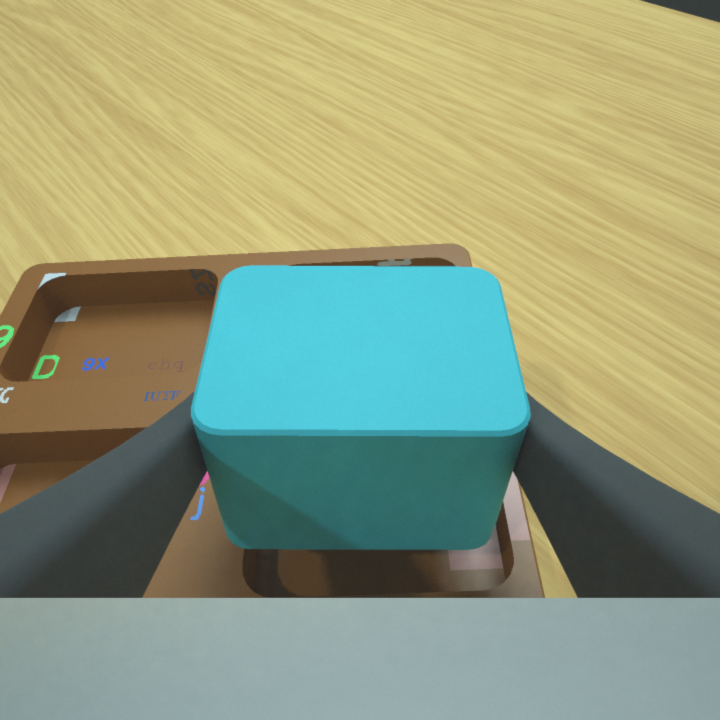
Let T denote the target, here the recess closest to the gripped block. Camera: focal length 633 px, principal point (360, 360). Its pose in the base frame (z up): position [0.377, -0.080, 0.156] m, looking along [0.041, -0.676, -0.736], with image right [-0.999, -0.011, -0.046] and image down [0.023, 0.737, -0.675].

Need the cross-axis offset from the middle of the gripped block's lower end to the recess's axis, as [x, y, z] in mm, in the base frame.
[-3.2, 1.7, 0.0]
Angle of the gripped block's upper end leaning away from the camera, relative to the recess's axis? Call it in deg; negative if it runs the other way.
1
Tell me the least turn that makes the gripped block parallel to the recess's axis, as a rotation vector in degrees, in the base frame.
[-1, 3, 0]
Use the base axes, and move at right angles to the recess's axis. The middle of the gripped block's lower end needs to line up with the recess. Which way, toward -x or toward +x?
-x
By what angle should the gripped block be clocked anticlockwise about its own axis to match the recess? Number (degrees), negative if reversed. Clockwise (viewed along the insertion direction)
1
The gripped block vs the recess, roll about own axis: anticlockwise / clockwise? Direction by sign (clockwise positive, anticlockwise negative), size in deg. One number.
1
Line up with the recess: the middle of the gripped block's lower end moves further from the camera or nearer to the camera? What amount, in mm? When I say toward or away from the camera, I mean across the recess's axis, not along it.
nearer, 2 mm
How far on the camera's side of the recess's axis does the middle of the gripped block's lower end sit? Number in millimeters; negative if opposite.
-2
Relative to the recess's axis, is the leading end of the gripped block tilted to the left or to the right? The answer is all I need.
left
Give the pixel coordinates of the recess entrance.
(374, 496)
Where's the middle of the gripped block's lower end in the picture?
(359, 462)
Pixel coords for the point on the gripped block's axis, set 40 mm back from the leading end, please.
(360, 339)
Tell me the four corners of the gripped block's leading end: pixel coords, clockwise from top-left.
(249, 392), (468, 393), (492, 548), (225, 547)
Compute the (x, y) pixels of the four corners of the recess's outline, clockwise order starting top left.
(258, 422), (485, 412), (520, 588), (238, 599)
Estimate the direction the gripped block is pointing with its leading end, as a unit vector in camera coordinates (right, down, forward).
[-0.01, 0.69, 0.73]
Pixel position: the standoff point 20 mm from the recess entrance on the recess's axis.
(372, 449)
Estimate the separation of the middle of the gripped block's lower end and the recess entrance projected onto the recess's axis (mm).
12 mm
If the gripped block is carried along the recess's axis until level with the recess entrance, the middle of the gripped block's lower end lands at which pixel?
(361, 490)
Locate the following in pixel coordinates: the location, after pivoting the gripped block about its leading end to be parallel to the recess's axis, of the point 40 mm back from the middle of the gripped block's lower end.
(349, 342)
